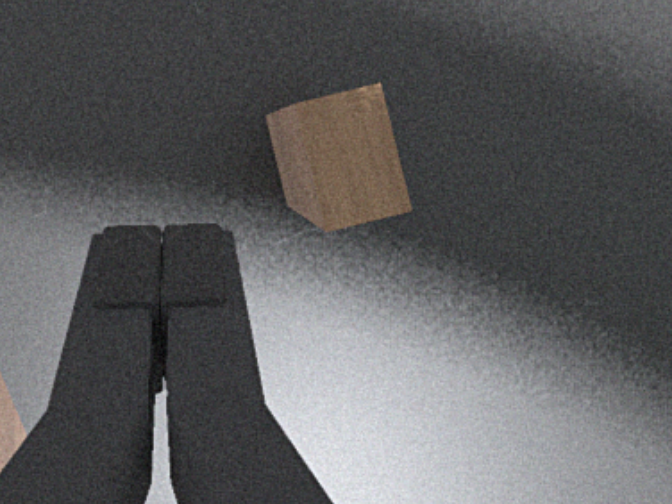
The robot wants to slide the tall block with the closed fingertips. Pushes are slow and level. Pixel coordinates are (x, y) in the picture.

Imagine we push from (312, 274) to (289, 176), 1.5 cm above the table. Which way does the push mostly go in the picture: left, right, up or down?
up

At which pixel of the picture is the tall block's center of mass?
(325, 155)

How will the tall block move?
It slides, and turns clockwise by about 20° (seen from above).
